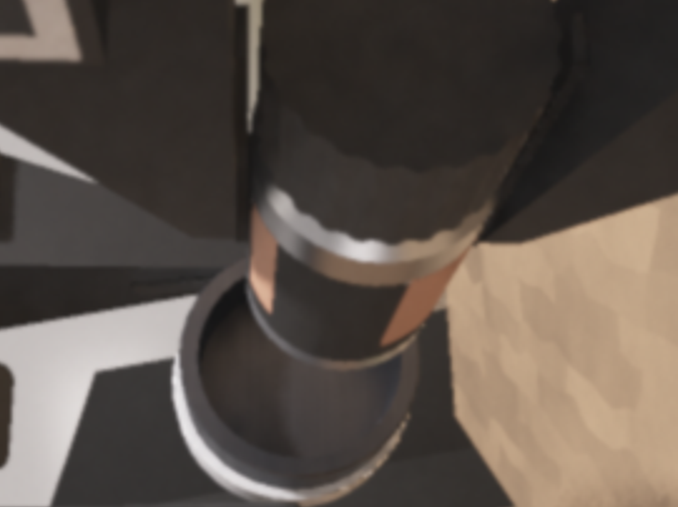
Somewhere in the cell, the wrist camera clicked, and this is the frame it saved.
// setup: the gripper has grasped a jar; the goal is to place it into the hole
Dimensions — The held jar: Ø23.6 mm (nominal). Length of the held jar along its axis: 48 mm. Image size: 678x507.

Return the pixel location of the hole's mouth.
(300, 357)

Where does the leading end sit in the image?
(338, 285)

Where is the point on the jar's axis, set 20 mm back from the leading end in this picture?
(360, 211)

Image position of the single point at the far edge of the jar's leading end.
(358, 218)

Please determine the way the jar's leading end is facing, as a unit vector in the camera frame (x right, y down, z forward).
[-0.04, 0.20, 0.98]

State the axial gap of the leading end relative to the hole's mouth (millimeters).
24.3 mm

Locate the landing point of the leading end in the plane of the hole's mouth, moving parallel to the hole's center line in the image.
(319, 346)

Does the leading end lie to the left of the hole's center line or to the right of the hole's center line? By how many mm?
Right, 2.4 mm

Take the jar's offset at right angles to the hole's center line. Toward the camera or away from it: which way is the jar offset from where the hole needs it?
Away

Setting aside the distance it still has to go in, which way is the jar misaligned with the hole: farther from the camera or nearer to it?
Farther
